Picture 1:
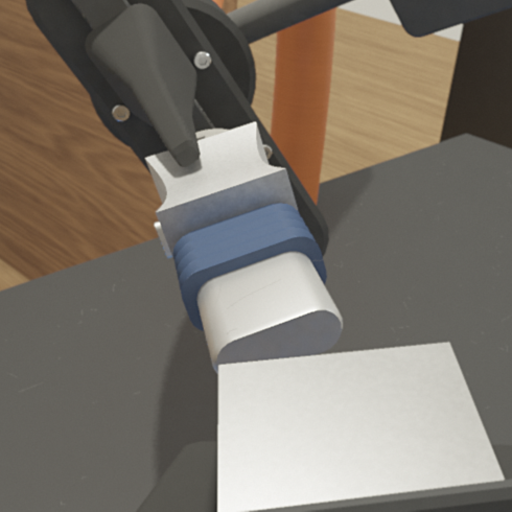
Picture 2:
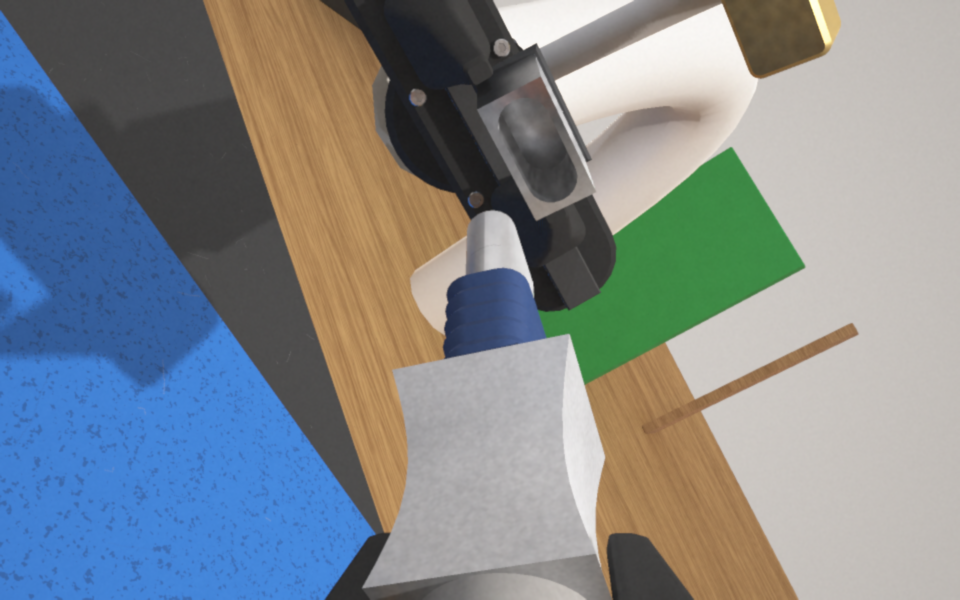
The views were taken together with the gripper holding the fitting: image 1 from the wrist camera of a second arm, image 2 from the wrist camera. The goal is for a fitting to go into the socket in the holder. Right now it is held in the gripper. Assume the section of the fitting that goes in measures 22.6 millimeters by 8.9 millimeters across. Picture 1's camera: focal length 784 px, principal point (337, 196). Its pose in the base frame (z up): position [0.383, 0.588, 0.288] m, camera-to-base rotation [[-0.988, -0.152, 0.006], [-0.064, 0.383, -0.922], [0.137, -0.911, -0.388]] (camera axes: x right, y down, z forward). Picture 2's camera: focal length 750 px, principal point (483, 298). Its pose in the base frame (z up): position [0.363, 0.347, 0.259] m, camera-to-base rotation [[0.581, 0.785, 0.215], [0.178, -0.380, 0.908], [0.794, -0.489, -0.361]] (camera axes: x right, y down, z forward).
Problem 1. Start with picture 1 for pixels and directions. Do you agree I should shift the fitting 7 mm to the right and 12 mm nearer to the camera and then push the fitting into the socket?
Not yet. Tilt the fitting's rear end 9.2° to the right and 4.6° nearer to the camera, pivoting on its leading end. Twist it 11.6° anticlockwise, as seen from its rear end. Then make that move, and push it straight in.
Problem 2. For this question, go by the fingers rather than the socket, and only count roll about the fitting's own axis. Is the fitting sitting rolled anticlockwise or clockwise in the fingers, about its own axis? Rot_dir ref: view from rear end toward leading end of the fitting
Anticlockwise
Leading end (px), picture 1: (279, 346)
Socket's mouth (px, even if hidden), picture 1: (337, 399)
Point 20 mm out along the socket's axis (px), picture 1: (319, 305)
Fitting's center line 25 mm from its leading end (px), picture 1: (252, 275)
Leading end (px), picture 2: (501, 256)
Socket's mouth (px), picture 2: (538, 152)
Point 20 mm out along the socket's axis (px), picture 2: (545, 186)
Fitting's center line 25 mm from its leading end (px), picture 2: (503, 348)
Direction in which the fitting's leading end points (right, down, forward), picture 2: [0.01, -0.64, 0.77]
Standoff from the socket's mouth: 27 mm
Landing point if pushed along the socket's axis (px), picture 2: (498, 201)
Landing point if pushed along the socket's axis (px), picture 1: (293, 476)
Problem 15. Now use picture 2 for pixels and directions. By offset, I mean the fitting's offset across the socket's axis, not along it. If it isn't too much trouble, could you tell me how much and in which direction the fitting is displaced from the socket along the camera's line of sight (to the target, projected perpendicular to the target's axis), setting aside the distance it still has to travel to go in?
10 mm away from the camera
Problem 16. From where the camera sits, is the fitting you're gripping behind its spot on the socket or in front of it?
Behind
